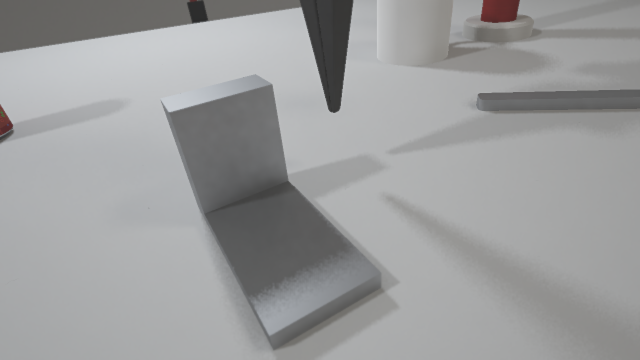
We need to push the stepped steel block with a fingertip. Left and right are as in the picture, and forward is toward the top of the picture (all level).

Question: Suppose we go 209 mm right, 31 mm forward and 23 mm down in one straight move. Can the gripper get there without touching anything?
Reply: Yes.
